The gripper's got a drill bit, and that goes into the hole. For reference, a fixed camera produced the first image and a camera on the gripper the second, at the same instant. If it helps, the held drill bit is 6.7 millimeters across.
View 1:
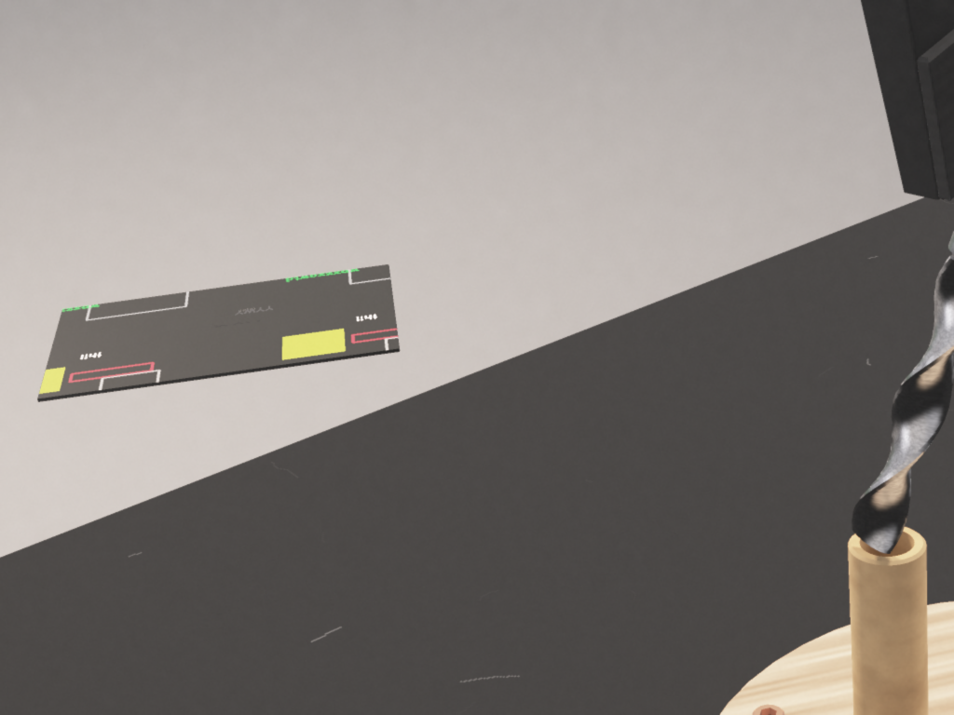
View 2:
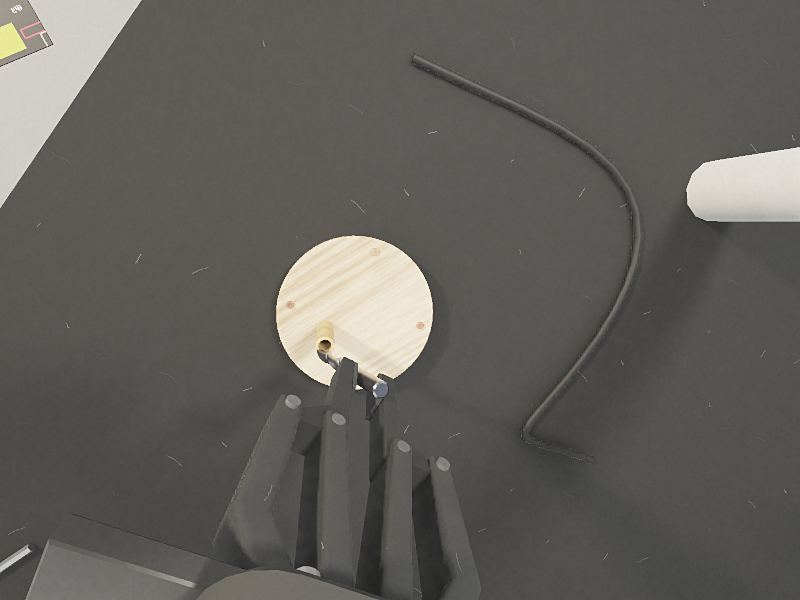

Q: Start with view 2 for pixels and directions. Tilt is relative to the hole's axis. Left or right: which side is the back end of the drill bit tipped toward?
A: Right
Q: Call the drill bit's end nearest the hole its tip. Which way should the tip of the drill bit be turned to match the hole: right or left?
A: Right
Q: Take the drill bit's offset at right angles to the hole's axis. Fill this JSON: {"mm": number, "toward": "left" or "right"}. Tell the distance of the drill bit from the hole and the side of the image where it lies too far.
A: {"mm": 1.3, "toward": "left"}
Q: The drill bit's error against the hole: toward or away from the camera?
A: Away
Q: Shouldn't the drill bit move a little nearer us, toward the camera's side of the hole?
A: Yes
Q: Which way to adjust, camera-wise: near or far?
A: Near.
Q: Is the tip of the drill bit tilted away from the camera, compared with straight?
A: Yes
